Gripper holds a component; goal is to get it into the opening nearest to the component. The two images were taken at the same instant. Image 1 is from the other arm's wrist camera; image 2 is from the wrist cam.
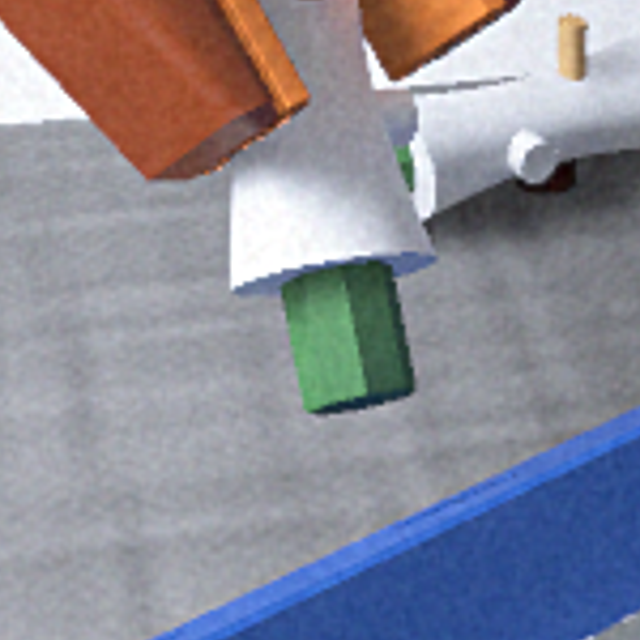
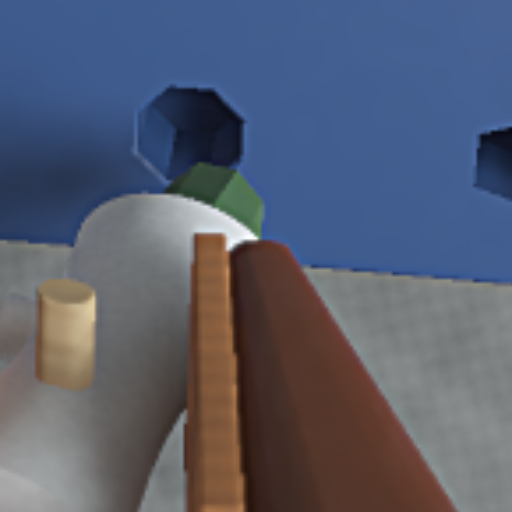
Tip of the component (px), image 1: (361, 403)
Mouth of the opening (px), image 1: (455, 501)
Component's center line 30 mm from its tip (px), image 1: (287, 30)
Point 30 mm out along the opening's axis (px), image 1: (297, 143)
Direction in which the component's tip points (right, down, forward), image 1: [0.21, 0.96, -0.18]
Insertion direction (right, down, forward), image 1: [0.41, 0.91, -0.04]
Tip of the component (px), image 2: (216, 208)
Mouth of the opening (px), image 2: (188, 137)
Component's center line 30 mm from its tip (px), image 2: (76, 417)
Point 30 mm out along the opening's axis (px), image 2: (150, 332)
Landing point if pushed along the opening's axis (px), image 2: (224, 152)
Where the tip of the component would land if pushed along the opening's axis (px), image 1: (413, 520)

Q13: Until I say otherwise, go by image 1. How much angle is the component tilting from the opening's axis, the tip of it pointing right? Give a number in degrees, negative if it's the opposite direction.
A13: -12

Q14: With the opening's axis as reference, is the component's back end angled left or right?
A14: Right

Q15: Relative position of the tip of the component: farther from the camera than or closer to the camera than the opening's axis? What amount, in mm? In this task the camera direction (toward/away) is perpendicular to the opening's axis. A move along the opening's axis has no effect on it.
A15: Closer, 1 mm

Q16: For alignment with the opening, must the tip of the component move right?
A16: Yes

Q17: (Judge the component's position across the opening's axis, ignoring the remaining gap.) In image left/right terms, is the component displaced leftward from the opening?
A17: Yes

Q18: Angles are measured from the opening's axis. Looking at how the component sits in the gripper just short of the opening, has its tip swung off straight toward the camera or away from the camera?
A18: Its tip has swung 7° toward the camera.

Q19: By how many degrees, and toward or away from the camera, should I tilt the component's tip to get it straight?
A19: 7 degrees, away from the camera.
